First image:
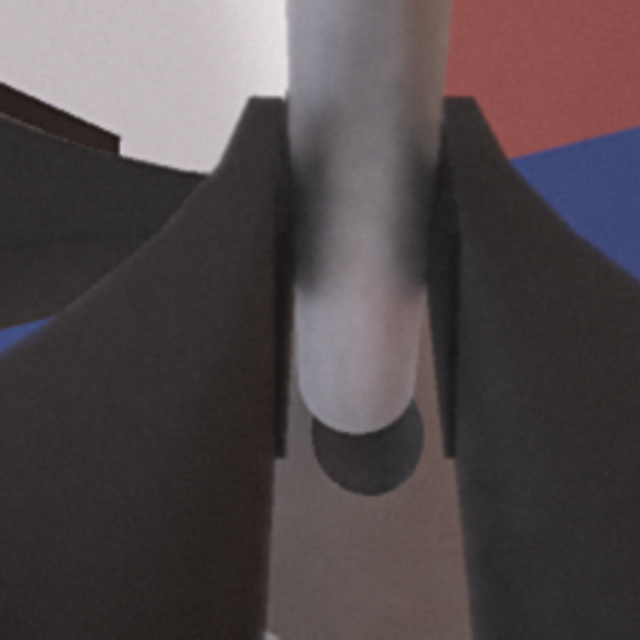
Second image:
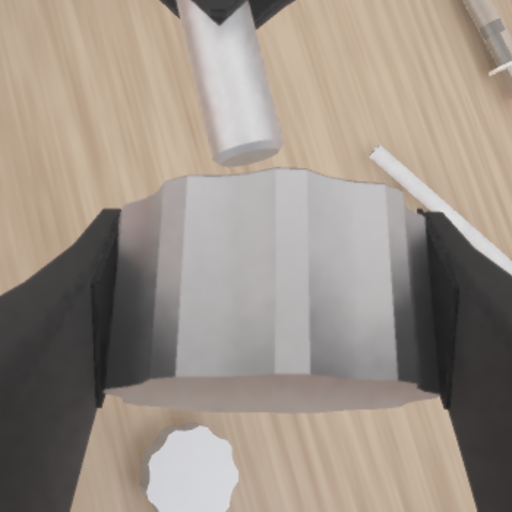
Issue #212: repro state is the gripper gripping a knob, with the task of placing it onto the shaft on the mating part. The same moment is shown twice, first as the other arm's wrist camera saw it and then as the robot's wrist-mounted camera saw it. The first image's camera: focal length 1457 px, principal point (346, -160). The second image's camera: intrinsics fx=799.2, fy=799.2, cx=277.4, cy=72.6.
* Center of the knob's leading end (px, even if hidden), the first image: (368, 433)
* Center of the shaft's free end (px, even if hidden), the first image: (356, 379)
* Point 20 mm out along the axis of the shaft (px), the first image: (353, 484)
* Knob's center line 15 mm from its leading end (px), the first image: (334, 458)
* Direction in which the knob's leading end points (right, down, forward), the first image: [0.18, -0.49, -0.85]
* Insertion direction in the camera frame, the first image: [0.01, -0.70, -0.71]
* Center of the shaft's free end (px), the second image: (250, 157)
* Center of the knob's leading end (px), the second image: (272, 221)
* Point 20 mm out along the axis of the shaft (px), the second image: (292, 335)
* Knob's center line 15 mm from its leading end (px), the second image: (271, 360)
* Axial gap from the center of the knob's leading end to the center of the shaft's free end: 7.5 mm
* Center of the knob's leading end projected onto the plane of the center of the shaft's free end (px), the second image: (256, 158)
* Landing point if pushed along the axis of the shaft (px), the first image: (370, 390)
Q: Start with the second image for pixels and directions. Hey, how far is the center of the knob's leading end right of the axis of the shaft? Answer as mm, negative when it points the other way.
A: +0.8
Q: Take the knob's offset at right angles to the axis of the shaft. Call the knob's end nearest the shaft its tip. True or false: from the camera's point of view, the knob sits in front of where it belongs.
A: False
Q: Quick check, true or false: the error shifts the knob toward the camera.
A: False
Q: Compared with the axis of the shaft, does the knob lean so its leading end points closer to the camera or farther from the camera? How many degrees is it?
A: Farther, 11 degrees
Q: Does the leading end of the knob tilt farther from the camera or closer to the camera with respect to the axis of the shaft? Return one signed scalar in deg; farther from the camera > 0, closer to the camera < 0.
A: +11
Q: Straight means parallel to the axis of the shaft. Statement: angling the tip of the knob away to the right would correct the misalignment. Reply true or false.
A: false
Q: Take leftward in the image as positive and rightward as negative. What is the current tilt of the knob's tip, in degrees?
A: -14°
